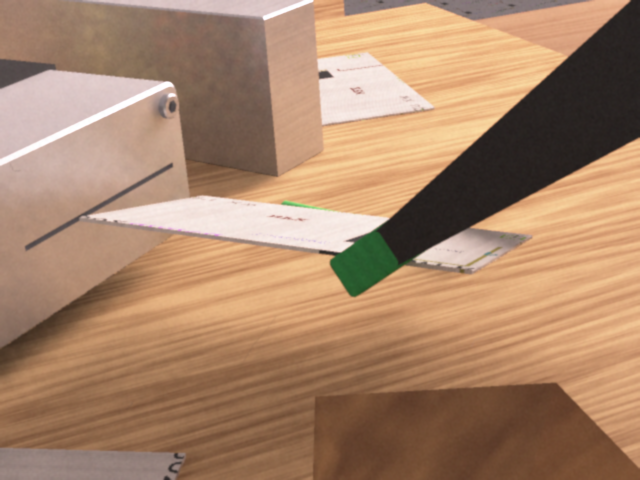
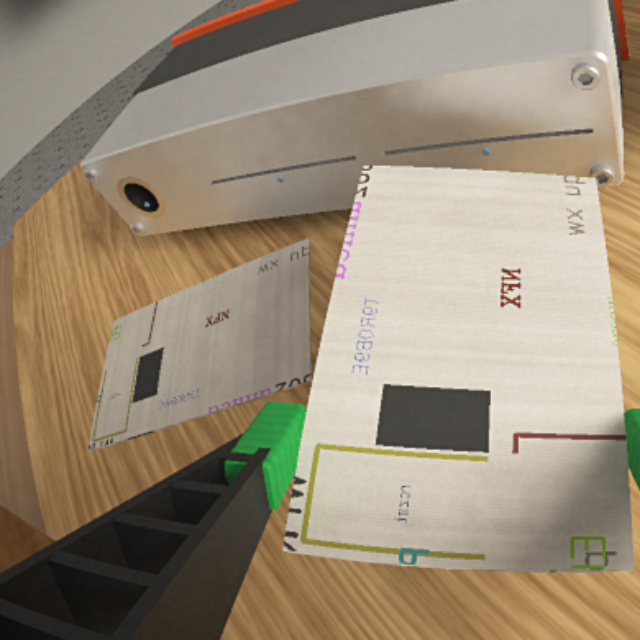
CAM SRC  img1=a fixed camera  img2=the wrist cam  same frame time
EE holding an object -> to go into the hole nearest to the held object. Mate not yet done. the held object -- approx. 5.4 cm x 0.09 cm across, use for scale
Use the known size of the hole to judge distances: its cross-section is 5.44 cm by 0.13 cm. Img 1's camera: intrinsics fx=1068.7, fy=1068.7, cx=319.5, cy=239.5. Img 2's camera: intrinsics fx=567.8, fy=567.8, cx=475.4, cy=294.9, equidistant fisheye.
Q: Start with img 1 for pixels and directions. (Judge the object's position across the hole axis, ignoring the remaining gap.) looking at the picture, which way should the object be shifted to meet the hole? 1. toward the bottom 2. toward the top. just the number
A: 1
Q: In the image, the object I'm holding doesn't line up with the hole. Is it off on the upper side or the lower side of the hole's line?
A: upper
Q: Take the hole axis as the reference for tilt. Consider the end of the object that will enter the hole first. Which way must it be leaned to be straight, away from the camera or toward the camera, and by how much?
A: Away from the camera, 6.4°
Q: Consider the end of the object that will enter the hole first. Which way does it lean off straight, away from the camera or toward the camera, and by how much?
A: Toward the camera, 6.4°
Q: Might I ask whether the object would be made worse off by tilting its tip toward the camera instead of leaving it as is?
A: Yes
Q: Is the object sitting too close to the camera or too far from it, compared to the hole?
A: Too far
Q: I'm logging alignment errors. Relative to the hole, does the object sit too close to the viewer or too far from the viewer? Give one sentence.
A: It sits too far from the viewer.
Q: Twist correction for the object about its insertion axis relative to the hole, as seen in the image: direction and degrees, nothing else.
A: counterclockwise 17.4°
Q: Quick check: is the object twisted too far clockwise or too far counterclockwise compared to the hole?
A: clockwise
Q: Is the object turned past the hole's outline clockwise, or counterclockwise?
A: clockwise
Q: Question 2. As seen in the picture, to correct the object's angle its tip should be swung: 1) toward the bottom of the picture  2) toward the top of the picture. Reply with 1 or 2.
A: 2
